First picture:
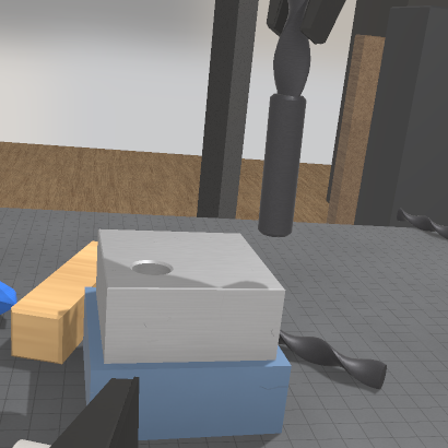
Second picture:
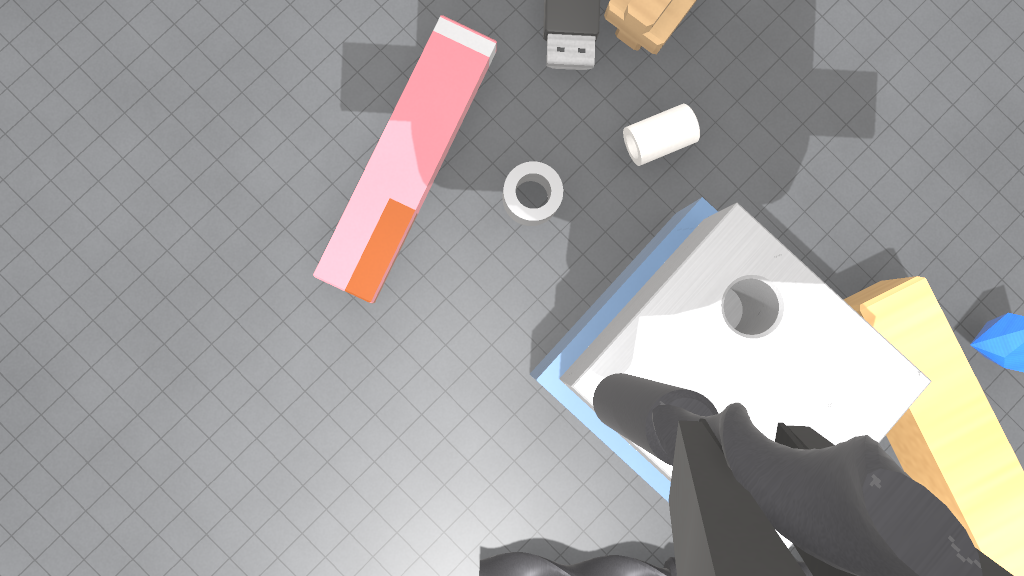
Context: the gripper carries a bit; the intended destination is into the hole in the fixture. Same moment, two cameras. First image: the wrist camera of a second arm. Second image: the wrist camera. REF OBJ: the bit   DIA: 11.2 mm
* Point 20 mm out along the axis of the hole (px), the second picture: (789, 303)
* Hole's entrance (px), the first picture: (151, 267)
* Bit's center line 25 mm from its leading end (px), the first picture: (282, 156)
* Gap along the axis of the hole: 16.7 mm
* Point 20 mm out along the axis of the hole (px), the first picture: (155, 209)
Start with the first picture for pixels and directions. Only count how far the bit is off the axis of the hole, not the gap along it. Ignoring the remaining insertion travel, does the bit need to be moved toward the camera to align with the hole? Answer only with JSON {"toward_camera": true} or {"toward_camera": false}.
{"toward_camera": false}
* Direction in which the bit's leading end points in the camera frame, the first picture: [-0.08, 0.94, 0.32]
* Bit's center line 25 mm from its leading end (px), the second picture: (651, 414)
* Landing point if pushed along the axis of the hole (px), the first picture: (268, 281)
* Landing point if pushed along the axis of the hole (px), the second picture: (605, 393)
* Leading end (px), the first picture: (274, 233)
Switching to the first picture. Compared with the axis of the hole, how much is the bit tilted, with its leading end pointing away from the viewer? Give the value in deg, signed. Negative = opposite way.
-1.0
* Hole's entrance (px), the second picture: (752, 306)
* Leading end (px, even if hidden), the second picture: (619, 400)
